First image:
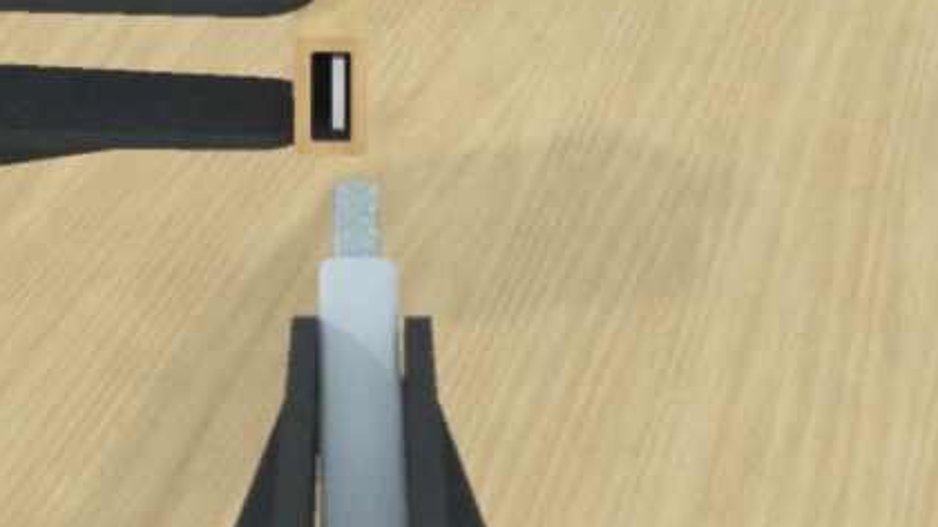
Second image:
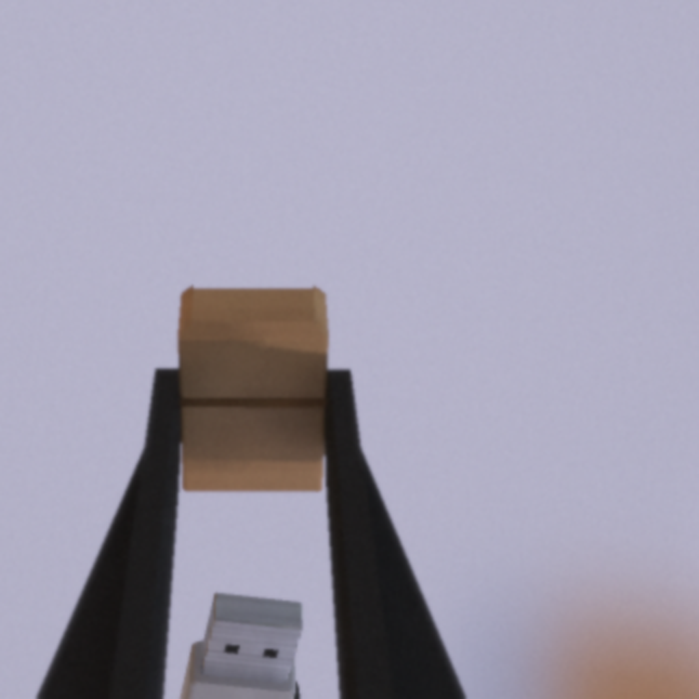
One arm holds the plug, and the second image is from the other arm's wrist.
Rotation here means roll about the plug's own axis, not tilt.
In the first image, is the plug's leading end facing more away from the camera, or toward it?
Away
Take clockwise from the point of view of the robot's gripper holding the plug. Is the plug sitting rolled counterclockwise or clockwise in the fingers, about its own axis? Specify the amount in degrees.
0 degrees
